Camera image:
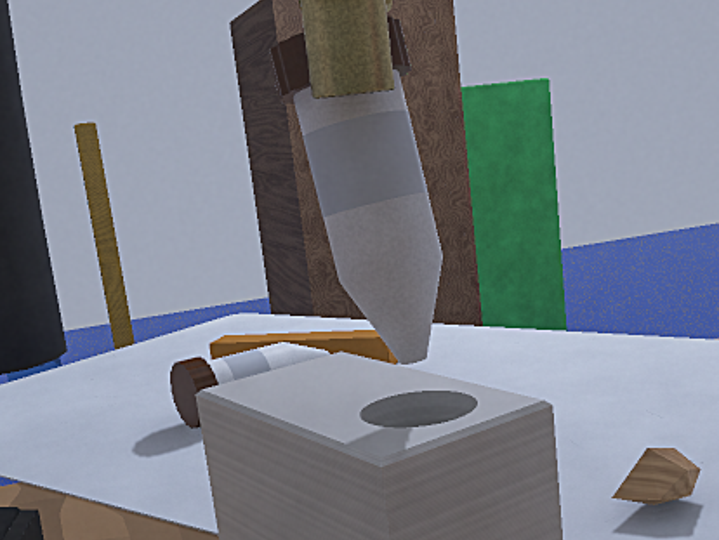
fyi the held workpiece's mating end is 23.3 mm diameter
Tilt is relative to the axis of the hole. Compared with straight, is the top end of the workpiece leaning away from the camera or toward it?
Away

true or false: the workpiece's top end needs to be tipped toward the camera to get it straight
true

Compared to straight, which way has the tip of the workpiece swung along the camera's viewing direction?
Toward the camera

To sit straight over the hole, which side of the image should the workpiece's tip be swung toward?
Left

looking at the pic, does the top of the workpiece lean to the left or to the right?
left

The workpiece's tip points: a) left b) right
b
